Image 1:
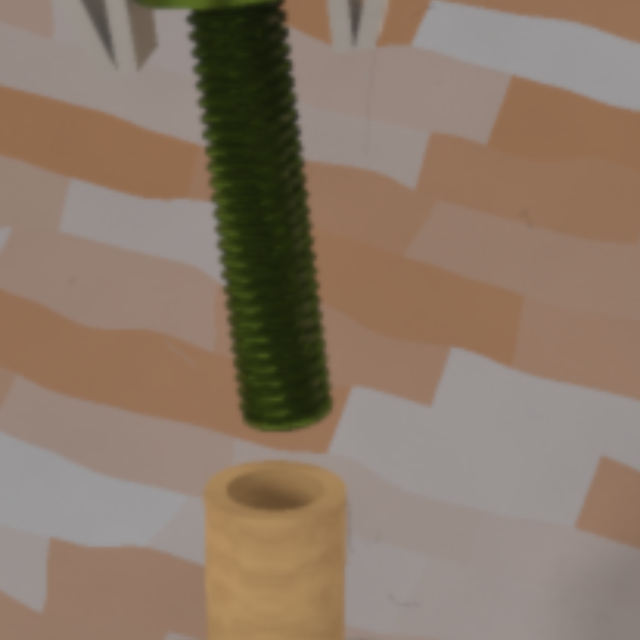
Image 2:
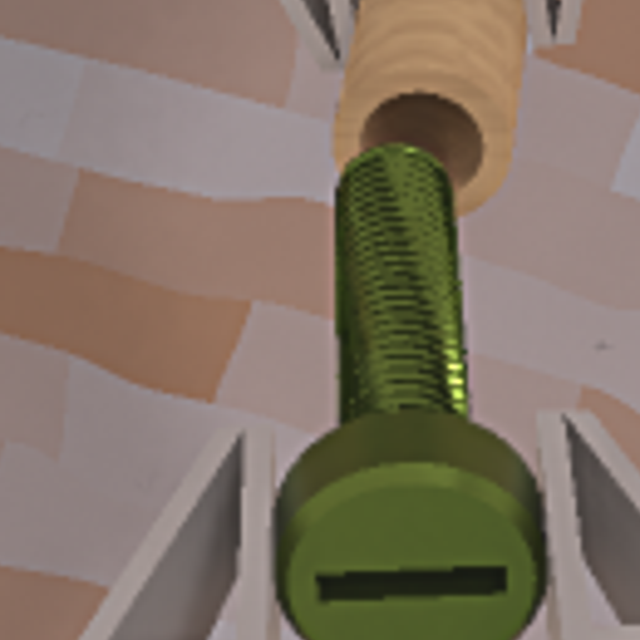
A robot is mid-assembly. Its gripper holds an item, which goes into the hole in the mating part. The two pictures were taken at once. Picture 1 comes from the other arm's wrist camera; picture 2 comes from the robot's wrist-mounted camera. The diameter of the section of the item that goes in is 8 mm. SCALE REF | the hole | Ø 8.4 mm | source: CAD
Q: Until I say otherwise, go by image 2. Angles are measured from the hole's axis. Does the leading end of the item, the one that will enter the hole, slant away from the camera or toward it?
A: away

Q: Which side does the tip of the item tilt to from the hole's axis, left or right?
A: Left

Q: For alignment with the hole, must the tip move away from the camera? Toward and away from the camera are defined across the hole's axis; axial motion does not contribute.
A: Yes

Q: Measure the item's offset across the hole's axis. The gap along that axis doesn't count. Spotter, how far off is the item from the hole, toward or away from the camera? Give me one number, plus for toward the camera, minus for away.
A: +0.6 mm
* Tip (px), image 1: (287, 414)
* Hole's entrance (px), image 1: (275, 489)
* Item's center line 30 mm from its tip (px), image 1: (241, 56)
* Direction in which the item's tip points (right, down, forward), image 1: [0.13, 0.88, 0.45]
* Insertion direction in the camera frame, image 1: [0.01, 0.88, 0.47]
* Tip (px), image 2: (393, 193)
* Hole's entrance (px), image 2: (421, 146)
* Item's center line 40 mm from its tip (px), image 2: (410, 569)
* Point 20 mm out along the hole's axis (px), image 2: (393, 312)
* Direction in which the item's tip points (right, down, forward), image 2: [-0.01, -0.55, 0.84]
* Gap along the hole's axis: 7.4 mm
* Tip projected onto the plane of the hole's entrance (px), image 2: (404, 135)
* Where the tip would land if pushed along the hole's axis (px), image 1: (287, 494)

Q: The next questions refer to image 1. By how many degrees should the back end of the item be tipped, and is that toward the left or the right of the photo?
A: 7°, toward the right.

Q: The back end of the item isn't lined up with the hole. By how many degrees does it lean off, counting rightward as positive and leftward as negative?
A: -7°

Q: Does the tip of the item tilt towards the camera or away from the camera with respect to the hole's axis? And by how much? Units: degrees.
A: 0°
